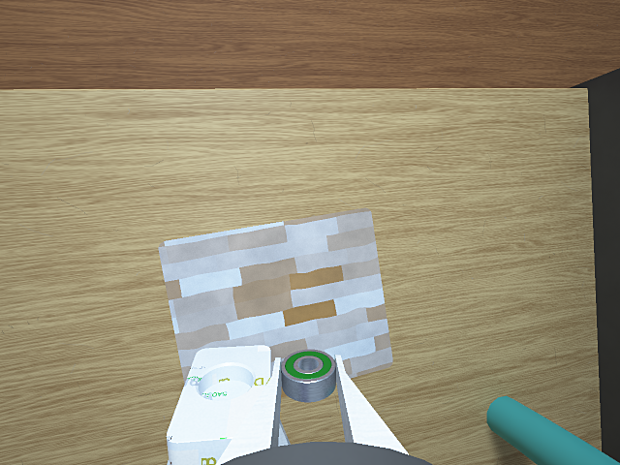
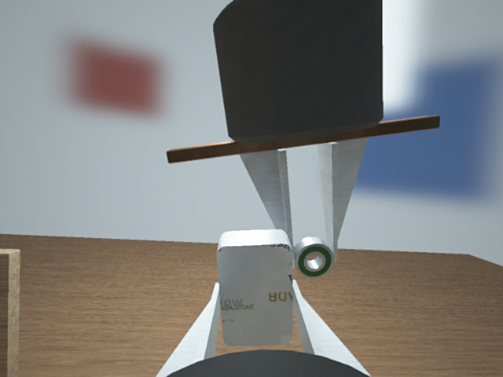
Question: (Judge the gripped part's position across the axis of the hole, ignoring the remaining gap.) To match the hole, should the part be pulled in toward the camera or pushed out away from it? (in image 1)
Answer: Pushed out
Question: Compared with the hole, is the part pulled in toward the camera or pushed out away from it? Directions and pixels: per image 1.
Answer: Pulled in
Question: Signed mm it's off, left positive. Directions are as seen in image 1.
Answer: -32 mm
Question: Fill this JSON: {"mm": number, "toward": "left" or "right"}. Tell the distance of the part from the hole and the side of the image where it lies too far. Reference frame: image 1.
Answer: {"mm": 32, "toward": "right"}
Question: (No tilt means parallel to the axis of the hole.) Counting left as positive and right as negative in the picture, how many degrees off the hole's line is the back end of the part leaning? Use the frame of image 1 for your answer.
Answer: 3°
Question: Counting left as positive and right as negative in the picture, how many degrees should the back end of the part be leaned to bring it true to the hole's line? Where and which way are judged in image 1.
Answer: -3°
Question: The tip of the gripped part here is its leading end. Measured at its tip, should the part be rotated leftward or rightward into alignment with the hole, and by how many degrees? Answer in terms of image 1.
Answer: Leftward, 3°
